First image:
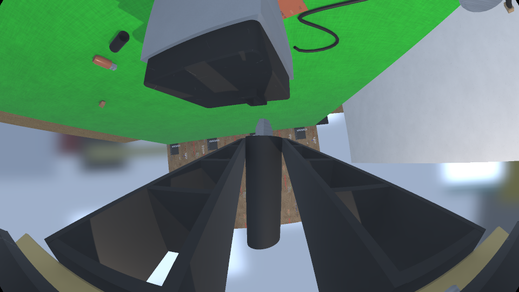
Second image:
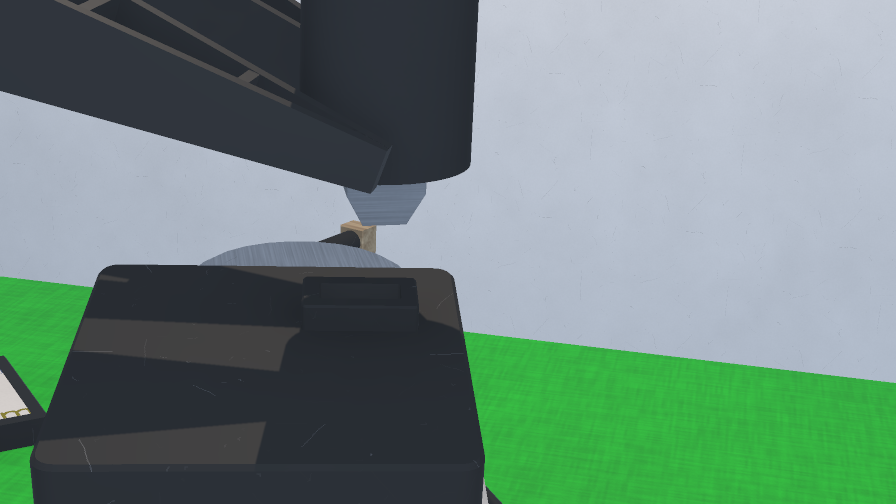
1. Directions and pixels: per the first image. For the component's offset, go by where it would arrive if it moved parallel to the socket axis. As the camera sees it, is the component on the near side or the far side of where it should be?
the far side

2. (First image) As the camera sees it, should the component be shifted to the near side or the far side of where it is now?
the near side

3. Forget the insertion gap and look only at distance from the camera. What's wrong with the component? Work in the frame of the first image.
Too far from the camera.

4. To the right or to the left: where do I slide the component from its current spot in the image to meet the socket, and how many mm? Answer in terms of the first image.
To the left, 7.3 mm
